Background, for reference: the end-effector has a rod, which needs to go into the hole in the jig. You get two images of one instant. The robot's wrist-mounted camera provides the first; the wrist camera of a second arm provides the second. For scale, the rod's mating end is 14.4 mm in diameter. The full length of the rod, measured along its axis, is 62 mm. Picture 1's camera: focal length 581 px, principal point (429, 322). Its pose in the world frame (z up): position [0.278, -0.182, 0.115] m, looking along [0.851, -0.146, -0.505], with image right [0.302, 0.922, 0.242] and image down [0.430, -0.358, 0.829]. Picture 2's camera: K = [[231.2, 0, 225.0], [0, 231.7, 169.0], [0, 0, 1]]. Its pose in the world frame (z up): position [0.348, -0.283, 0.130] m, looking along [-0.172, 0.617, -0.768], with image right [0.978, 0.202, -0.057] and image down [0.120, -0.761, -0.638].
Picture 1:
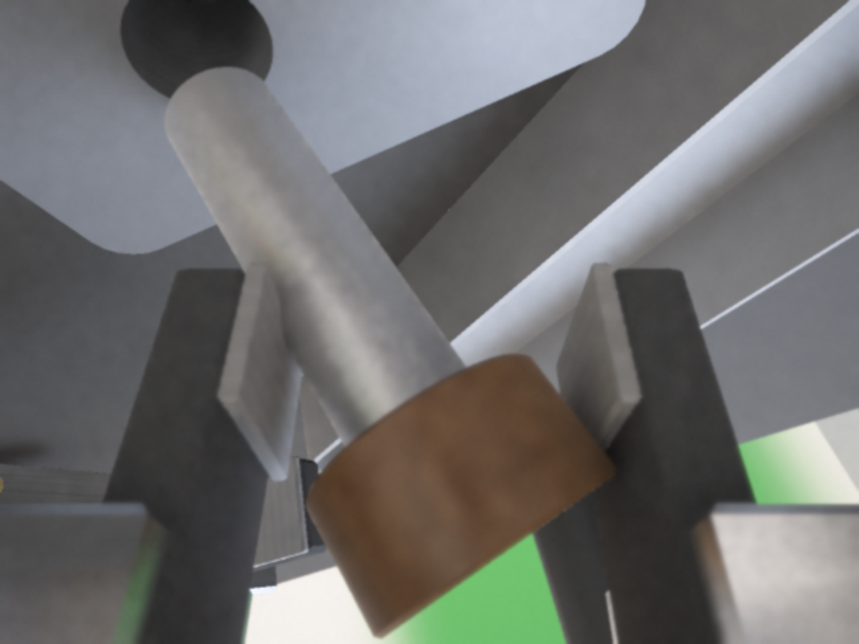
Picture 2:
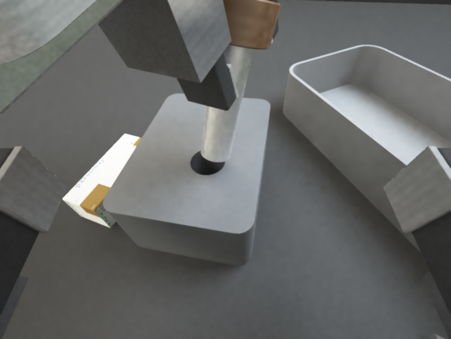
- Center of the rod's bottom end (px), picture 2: (215, 153)
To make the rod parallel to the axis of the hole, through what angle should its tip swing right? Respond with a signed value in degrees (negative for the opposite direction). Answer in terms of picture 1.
19
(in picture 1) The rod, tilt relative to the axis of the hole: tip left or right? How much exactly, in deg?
19 degrees left
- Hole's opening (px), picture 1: (200, 47)
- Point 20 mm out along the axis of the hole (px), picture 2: (202, 132)
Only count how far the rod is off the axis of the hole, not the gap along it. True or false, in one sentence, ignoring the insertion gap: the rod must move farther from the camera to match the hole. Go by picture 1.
False, it must not move farther from the camera.
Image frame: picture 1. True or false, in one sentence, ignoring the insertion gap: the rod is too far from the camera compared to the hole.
True, it is too far from the camera.
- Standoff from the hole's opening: 8 mm
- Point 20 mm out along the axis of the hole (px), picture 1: (208, 153)
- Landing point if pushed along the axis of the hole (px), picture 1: (218, 81)
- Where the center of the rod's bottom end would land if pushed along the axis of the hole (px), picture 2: (216, 163)
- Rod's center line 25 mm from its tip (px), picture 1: (310, 255)
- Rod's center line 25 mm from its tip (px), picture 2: (223, 104)
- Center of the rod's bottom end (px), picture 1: (221, 117)
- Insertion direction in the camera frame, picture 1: [-0.24, -0.83, 0.50]
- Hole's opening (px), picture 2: (207, 161)
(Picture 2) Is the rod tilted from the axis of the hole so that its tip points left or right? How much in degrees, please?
15 degrees left
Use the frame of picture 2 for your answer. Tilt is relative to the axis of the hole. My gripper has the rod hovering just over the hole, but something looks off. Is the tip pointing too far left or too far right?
Too far left.
